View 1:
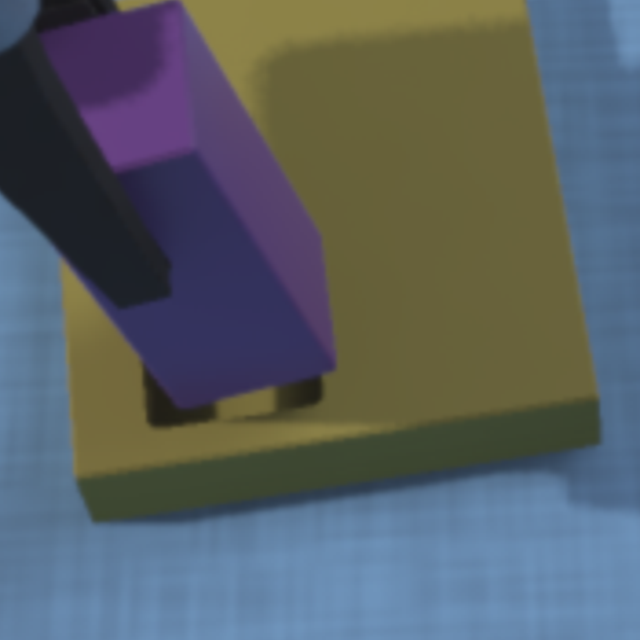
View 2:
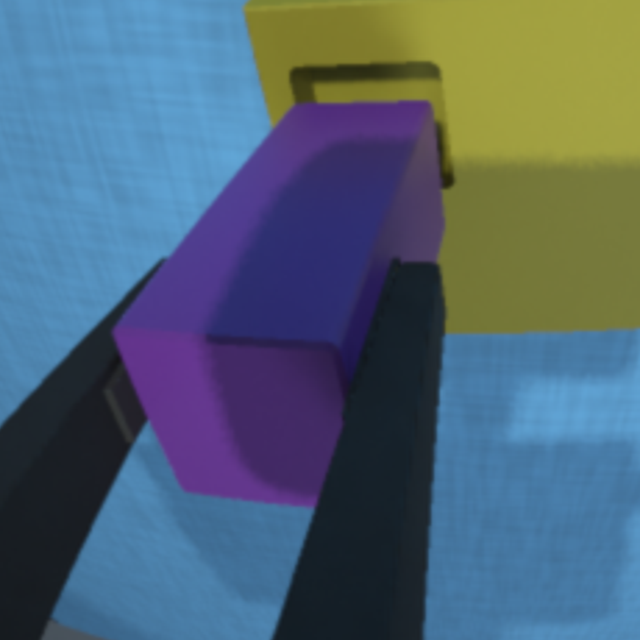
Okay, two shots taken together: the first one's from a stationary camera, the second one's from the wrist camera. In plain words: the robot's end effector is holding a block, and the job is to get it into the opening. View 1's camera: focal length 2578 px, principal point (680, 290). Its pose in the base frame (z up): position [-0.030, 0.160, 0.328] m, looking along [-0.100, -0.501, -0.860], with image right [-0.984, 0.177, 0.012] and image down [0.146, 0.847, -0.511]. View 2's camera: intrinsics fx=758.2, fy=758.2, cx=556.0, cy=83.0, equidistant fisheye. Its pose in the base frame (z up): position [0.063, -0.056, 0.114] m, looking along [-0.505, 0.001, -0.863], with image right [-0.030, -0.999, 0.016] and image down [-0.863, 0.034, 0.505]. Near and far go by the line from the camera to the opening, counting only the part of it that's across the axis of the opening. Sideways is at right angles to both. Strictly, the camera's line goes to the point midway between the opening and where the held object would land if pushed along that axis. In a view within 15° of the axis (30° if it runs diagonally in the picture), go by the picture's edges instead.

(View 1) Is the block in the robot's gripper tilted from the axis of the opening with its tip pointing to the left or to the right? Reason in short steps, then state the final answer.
Tip at (251, 320)
50 mm back along its center line: (120, 129)
If it were straight, that would be at (197, 113)
The difference has a component of 78.4 px to the left
At about 8.36 px/mm, that's 78.4 / 8.36 = 9.4 mm
Its tail end leans asin(9.4 / 50) = 11° that way, so its tip points to the right
Final answer: right
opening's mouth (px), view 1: (228, 340)
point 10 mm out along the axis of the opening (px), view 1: (218, 304)
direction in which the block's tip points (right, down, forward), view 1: [0.17, 0.47, 0.86]
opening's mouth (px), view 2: (373, 130)
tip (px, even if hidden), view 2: (369, 168)
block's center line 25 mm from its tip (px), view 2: (328, 251)
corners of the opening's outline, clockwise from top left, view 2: (286, 66), (439, 60), (456, 189), (316, 191)
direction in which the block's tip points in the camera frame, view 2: [-0.01, -0.33, 0.94]
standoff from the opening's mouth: 5.1 mm
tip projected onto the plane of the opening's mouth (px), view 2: (374, 149)
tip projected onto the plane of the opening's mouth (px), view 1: (255, 339)

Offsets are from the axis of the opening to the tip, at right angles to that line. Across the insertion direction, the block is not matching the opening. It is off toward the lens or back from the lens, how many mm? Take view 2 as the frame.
Back from the lens, 3.6 mm.

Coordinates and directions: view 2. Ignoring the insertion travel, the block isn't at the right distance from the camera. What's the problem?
It's too far from the camera.

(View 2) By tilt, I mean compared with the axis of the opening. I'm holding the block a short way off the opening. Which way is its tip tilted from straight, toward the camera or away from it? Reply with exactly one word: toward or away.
away

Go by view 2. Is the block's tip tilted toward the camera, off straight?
No.
